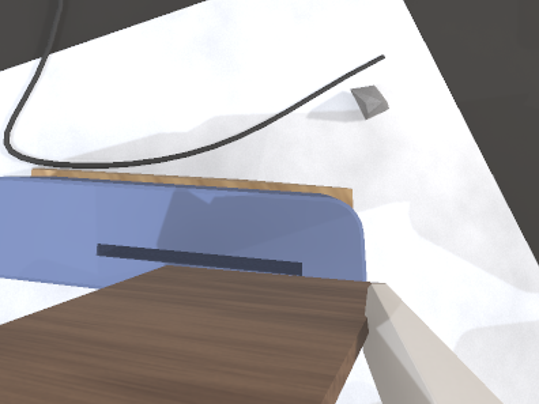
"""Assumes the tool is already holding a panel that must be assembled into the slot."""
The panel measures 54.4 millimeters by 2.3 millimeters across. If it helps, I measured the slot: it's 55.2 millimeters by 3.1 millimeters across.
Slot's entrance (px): (194, 259)
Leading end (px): (266, 278)
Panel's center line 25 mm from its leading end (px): (229, 301)
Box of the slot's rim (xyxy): [96, 243, 302, 276]
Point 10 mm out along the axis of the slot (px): (188, 264)
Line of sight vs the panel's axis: 20°
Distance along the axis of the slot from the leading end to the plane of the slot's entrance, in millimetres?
Hard to tell from nearly end-on: about 3 to 19 mm. A side view would settle it.
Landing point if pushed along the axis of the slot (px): (267, 273)
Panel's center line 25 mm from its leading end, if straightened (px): (262, 301)
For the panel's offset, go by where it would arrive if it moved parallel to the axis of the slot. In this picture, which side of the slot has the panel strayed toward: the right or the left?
It has strayed toward the right.
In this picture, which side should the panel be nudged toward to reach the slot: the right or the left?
It should be nudged toward the left.
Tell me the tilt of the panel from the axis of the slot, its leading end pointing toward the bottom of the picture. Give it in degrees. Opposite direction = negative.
-1
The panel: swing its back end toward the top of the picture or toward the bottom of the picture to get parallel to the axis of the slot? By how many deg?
Up, 1°
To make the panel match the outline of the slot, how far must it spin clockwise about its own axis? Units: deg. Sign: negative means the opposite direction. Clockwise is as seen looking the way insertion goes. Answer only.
3
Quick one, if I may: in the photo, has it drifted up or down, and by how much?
Down, 2.8 mm
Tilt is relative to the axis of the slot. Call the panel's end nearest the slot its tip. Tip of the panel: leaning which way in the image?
Right
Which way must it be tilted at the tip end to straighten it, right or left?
left
